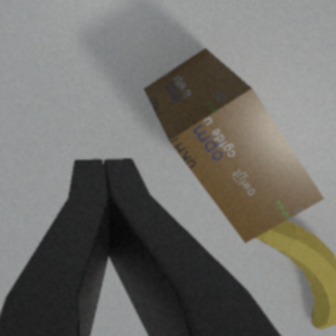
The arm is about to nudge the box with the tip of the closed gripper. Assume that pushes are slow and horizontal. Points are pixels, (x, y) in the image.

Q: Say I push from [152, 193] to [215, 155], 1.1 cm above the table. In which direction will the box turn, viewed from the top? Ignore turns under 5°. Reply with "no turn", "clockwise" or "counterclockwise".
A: counterclockwise
